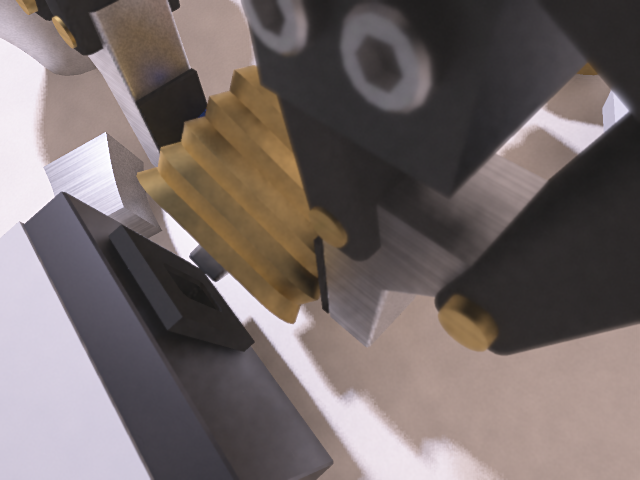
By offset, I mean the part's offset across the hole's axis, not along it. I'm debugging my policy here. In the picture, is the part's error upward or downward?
Upward
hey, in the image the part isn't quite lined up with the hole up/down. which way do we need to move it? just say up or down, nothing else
down
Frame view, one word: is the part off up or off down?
up
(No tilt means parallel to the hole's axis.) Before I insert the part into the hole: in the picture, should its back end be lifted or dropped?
Dropped
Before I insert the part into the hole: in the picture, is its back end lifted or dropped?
Lifted
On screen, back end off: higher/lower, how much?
Higher, 3.8°
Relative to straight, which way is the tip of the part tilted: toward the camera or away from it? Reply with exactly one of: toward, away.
away
